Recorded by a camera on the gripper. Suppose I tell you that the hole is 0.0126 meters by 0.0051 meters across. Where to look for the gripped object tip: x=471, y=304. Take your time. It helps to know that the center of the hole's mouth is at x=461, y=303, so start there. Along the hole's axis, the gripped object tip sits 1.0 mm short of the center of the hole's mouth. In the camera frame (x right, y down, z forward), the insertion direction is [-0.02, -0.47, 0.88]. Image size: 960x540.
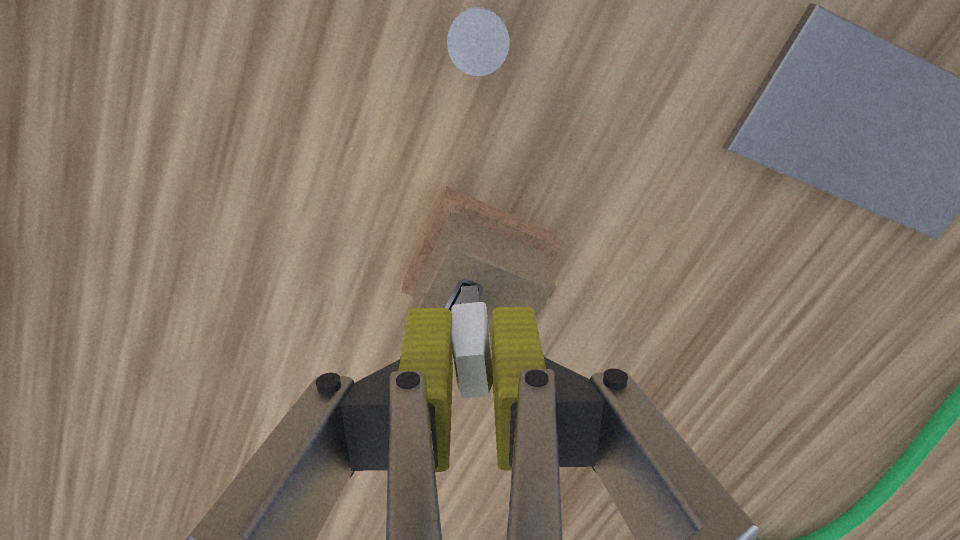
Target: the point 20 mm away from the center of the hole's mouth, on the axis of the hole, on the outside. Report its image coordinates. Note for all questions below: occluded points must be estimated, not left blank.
x=461, y=345
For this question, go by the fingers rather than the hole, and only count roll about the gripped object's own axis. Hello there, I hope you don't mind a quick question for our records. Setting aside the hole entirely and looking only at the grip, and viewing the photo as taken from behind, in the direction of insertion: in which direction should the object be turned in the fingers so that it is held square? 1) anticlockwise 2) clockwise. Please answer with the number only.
2
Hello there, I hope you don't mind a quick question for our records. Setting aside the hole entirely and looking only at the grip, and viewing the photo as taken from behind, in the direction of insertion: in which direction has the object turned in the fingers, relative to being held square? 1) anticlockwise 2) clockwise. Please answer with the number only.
1
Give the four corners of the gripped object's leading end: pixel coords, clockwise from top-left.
x=460, y=286, x=477, y=284, x=481, y=321, x=465, y=323
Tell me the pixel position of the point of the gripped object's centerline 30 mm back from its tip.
x=472, y=373
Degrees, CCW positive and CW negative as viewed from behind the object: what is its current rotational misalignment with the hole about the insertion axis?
31°
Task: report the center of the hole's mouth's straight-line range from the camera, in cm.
15.0 cm
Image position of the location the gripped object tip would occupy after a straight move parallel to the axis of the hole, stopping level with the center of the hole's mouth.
x=471, y=302
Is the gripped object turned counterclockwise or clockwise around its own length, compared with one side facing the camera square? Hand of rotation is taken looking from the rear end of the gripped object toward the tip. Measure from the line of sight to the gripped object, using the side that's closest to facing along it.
Counterclockwise
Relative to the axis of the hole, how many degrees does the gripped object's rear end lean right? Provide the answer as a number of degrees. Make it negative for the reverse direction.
0
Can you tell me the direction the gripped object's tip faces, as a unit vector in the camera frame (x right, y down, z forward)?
[-0.02, -0.47, 0.88]
